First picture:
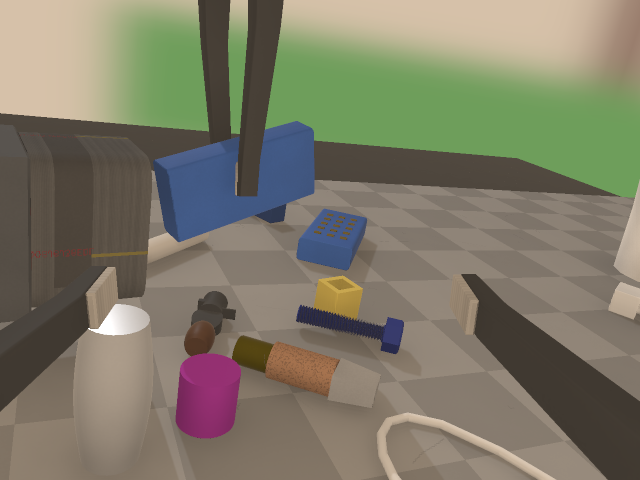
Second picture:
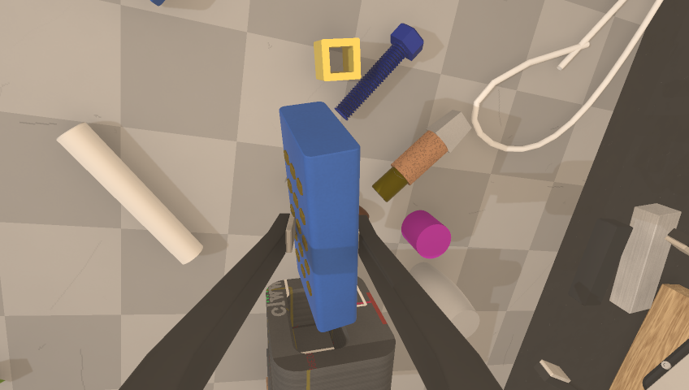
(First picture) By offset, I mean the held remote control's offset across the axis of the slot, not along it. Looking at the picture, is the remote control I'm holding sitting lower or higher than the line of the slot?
higher
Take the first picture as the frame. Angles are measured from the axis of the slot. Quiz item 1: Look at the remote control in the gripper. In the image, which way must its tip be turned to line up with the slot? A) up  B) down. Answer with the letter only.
A
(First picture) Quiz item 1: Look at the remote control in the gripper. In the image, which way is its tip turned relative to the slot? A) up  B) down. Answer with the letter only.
B
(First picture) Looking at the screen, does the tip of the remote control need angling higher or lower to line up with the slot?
Higher
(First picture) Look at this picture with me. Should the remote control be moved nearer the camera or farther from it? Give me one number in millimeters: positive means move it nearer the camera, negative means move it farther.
-5.1 mm
